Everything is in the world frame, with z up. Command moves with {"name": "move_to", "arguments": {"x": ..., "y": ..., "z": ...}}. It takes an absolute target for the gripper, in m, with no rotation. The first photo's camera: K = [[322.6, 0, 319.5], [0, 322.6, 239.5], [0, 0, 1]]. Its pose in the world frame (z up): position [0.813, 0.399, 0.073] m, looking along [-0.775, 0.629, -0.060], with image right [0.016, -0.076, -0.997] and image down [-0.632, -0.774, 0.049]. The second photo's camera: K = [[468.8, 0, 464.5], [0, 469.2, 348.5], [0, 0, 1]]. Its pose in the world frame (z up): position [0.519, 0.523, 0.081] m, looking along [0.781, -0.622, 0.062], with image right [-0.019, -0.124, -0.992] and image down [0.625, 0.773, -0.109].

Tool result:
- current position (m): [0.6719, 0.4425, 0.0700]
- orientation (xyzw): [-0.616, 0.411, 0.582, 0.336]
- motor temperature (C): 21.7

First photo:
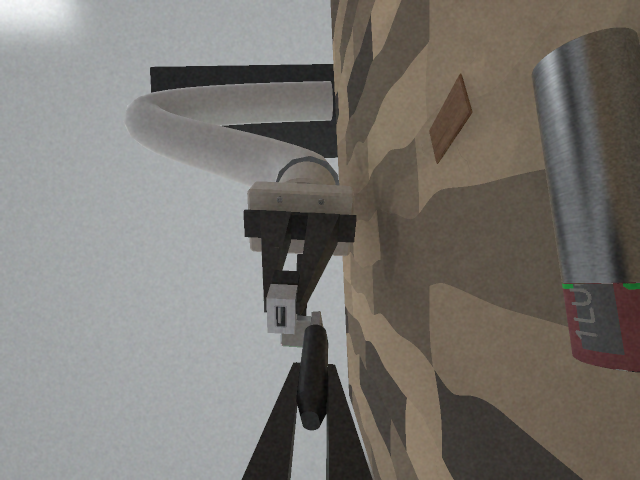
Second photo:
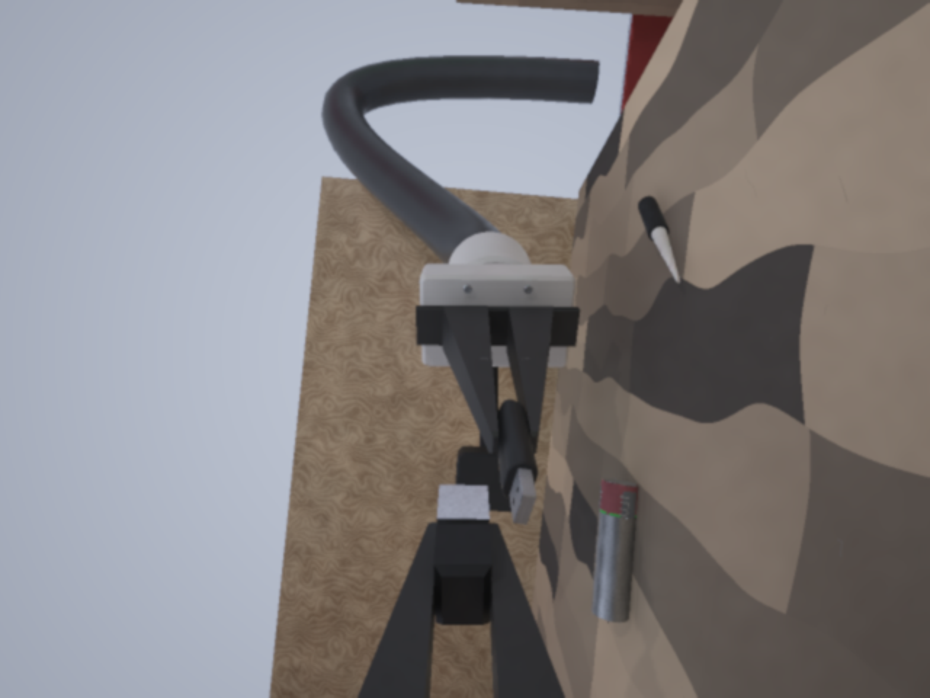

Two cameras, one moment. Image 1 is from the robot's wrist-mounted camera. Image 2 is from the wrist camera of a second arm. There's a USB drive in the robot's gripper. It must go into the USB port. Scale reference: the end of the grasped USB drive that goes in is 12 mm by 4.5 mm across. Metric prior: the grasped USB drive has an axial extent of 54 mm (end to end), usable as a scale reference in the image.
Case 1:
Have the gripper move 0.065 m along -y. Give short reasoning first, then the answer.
Now at [0.6719, 0.4425, 0.0700]
Move by [0.0000, -0.0650, 0.0000]
x: 0.6719 + 0.0000 = 0.6719
y: 0.4425 - 0.0650 = 0.3775
z: 0.0700 + 0.0000 = 0.0700
So: {"name": "move_to", "arguments": {"x": 0.6719, "y": 0.3775, "z": 0.0700}}
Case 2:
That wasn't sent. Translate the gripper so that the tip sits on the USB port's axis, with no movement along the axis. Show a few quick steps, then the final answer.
Now at [0.6719, 0.4425, 0.0700]
Move by [0.0011, 0.0026, 0.0186]
x: 0.6719 + 0.0011 = 0.6730
y: 0.4425 + 0.0026 = 0.4451
z: 0.0700 + 0.0186 = 0.0886
So: {"name": "move_to", "arguments": {"x": 0.6730, "y": 0.4451, "z": 0.0886}}
